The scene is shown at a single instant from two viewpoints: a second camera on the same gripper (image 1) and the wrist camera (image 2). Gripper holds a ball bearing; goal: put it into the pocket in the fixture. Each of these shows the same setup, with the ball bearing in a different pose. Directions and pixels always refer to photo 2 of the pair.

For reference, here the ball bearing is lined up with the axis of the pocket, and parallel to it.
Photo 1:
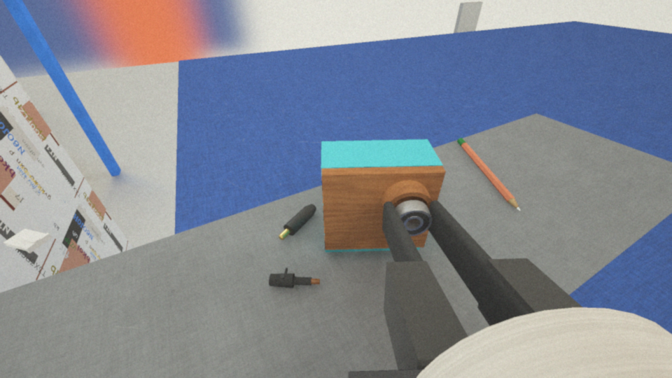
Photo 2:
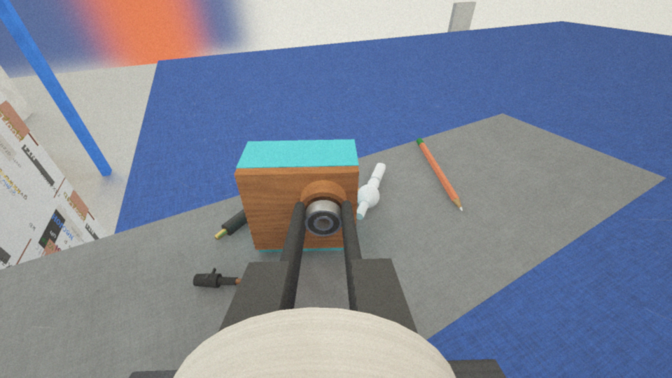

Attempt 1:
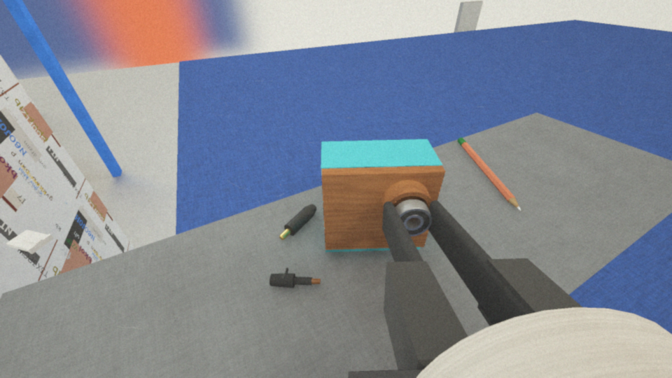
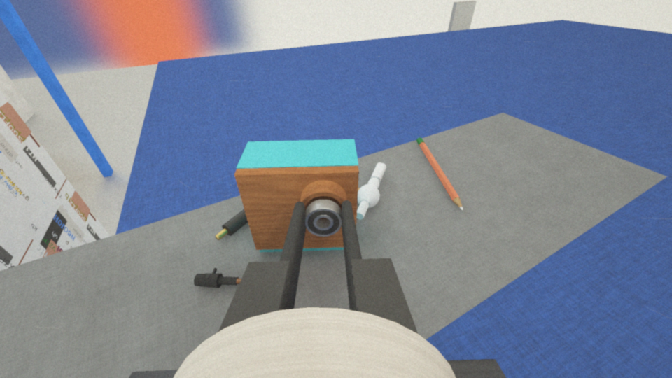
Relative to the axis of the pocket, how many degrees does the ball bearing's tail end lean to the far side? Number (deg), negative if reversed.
-4
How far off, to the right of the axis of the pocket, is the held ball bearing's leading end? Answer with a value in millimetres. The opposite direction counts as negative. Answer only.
-0.1
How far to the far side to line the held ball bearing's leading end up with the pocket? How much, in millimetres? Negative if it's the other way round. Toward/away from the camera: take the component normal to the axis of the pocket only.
0.1
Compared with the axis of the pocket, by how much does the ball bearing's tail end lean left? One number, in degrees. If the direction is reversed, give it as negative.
0

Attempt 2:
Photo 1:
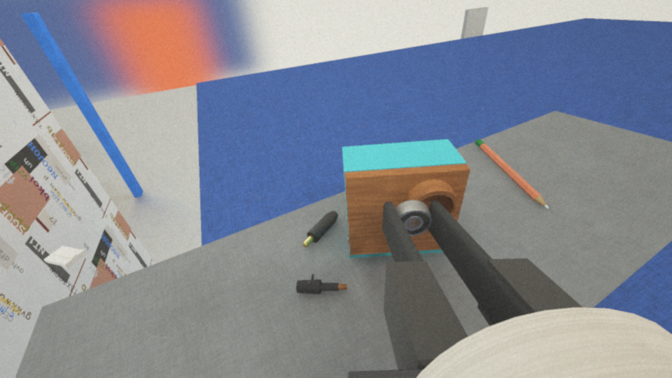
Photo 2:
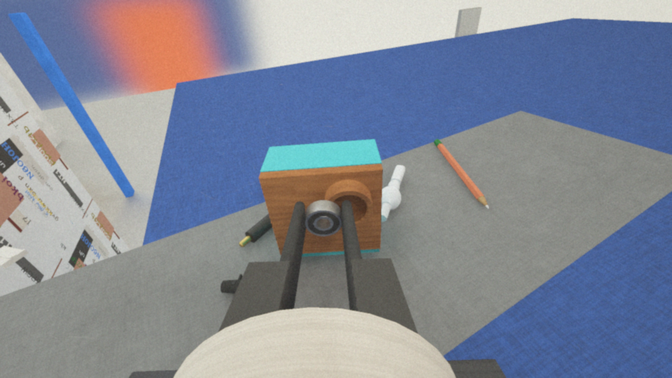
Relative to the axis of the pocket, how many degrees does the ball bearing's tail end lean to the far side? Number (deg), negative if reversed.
3
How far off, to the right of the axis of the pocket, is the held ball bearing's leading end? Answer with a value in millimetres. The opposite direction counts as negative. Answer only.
-16.2
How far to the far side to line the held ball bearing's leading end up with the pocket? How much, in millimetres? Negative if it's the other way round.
-1.2
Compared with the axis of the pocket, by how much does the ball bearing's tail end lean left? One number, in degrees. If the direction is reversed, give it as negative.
-1
